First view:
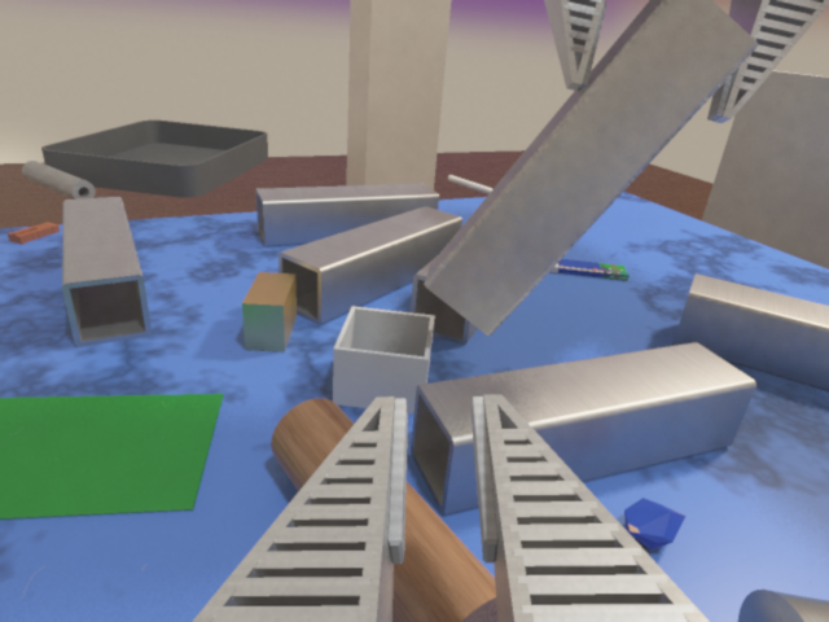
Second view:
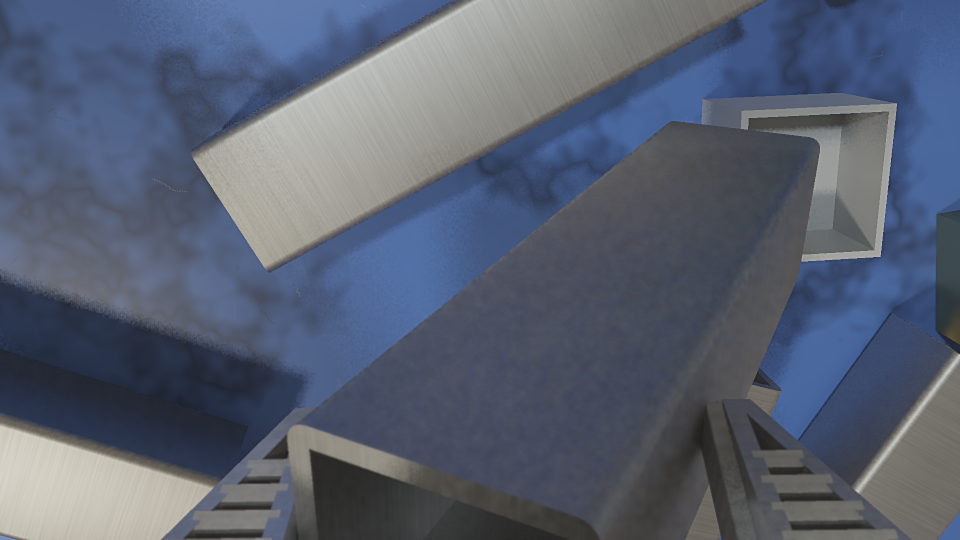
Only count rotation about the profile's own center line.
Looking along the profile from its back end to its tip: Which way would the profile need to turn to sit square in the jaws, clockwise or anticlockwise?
Anticlockwise
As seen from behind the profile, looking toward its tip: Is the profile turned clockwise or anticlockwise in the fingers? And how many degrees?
3° clockwise
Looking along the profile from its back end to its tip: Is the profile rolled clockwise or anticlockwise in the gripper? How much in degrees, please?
3° clockwise
